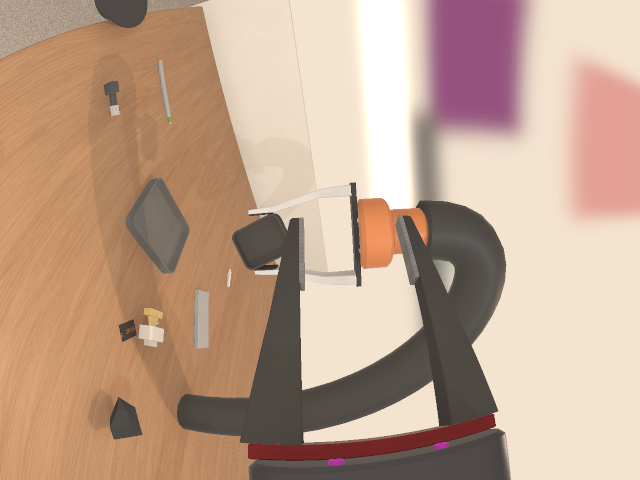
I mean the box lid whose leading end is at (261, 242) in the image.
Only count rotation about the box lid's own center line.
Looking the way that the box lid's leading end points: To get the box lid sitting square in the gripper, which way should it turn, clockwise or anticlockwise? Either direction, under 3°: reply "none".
anticlockwise
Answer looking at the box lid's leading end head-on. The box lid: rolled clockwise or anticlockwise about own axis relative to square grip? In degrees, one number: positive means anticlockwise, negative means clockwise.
21
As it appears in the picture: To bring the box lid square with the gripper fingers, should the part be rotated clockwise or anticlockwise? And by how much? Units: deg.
clockwise, 21°
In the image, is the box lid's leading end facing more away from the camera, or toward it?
toward
